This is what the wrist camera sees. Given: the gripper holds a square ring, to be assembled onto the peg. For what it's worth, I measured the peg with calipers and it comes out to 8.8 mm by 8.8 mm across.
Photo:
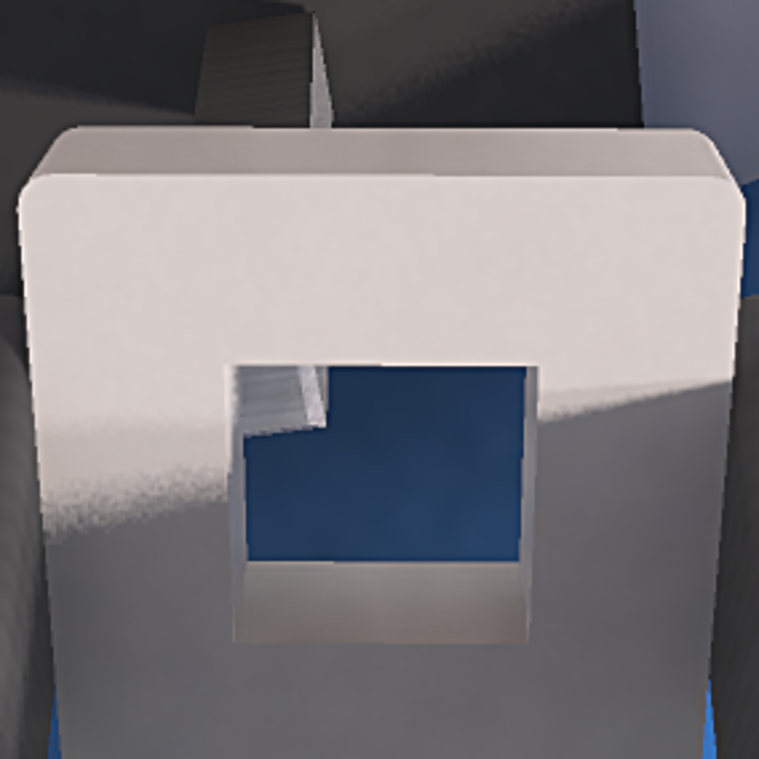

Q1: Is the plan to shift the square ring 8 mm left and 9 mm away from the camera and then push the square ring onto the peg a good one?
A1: No. Tilt the square ring's rear end 2° right and 12° away from the camera, pivoting on its leading end. Twist it 8° counterclockwise, as seen from its rear end. Then make that move, and slide it straight on.

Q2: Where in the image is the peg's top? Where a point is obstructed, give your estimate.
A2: [245, 386]

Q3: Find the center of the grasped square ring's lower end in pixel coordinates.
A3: [383, 436]

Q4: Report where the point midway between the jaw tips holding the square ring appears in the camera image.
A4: [382, 385]

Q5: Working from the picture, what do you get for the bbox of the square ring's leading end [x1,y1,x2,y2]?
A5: [49, 125, 719, 709]

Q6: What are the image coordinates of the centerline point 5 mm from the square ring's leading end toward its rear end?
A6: [382, 474]

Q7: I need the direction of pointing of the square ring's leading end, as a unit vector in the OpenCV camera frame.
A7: [0.01, -0.42, 0.91]

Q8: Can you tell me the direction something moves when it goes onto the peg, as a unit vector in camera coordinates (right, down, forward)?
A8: [-0.01, -0.59, 0.80]

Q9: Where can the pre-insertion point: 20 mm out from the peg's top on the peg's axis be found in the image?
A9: [229, 586]

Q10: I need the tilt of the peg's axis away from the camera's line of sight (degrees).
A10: 33°

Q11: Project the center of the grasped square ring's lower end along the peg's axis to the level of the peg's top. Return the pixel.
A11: [379, 263]

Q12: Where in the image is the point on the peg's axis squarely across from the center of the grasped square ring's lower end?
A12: [230, 568]

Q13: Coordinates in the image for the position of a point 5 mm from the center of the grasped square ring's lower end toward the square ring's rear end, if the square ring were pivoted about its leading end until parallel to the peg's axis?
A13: [384, 492]

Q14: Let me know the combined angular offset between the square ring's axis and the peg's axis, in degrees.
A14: 12°
